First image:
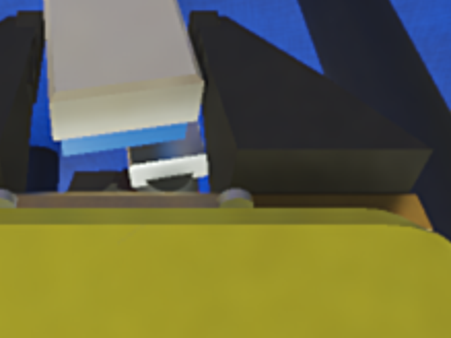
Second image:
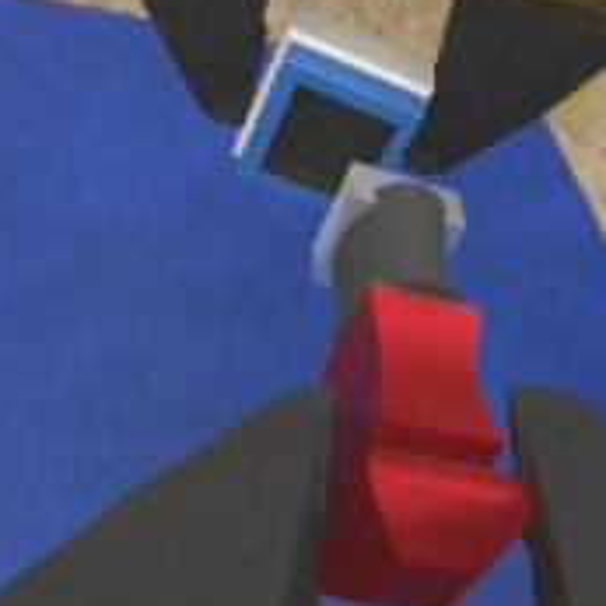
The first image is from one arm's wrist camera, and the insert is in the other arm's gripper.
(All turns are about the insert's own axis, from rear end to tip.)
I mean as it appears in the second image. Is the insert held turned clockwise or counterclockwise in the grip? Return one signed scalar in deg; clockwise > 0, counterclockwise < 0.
24
